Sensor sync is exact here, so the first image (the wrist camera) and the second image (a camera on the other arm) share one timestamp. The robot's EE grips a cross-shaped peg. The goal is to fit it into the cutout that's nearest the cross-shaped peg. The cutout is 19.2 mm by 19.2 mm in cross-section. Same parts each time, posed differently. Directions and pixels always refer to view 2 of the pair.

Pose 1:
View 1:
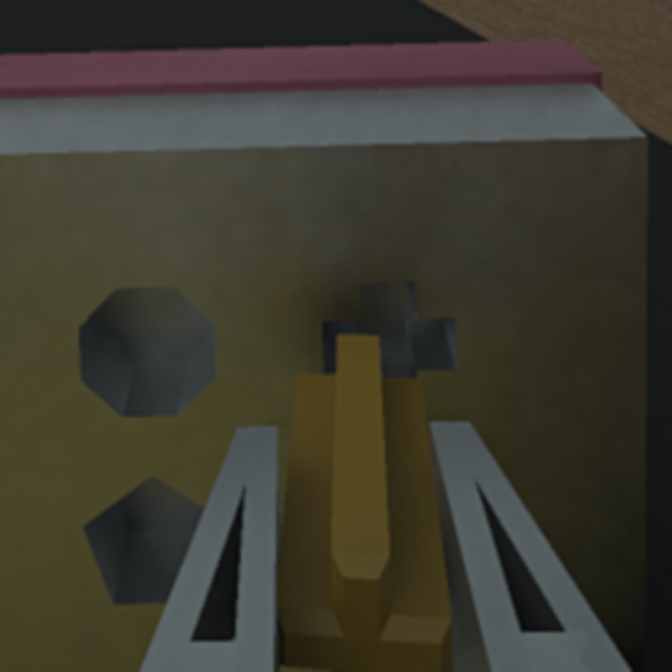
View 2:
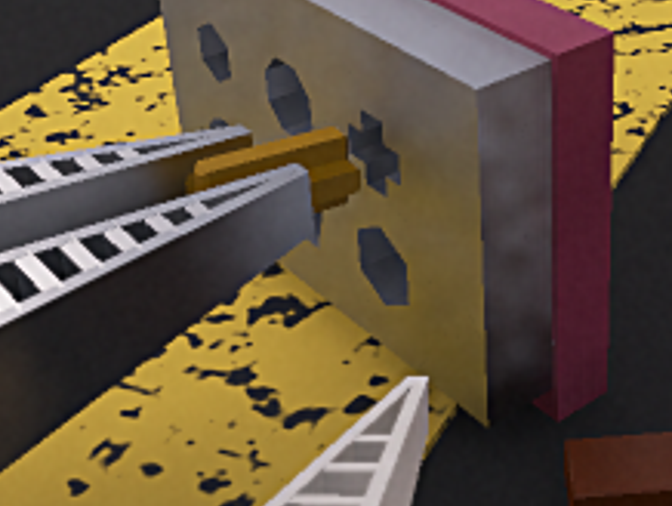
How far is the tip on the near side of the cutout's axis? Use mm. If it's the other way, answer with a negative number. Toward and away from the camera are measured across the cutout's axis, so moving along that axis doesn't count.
-5.5
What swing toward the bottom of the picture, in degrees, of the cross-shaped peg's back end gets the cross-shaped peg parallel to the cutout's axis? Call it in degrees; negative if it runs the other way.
5.9
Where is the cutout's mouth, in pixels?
(373, 154)
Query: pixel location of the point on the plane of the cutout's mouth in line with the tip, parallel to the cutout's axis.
(362, 156)
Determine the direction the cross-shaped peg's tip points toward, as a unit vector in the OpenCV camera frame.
[0.78, -0.23, 0.58]

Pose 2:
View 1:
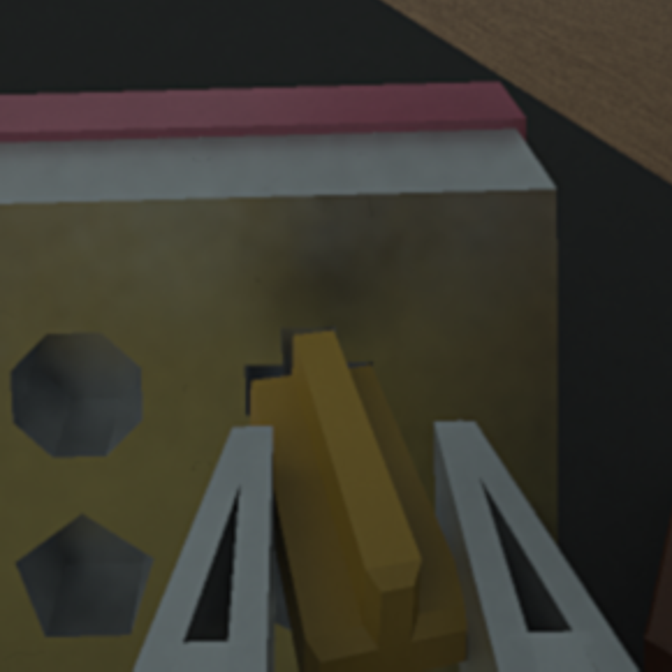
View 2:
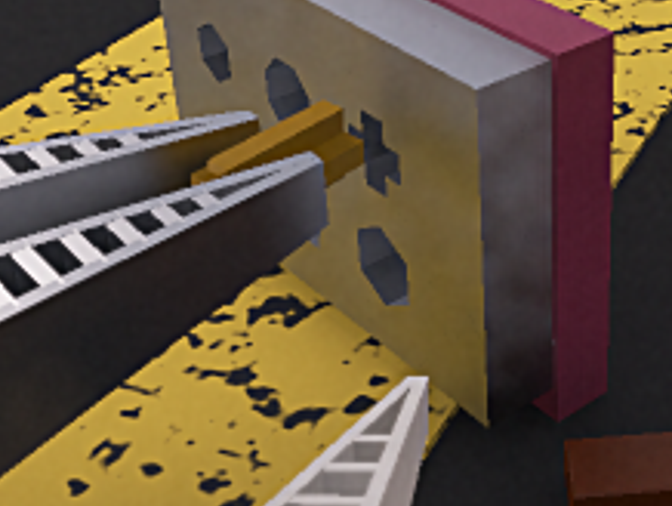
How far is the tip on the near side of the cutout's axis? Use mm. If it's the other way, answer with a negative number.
4.1
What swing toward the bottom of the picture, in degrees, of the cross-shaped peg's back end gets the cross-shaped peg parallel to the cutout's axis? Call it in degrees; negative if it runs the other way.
-6.6
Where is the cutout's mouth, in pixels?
(373, 154)
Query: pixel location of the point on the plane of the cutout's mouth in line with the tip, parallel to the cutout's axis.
(371, 123)
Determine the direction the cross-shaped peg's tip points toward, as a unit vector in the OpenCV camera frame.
[0.56, -0.38, 0.73]
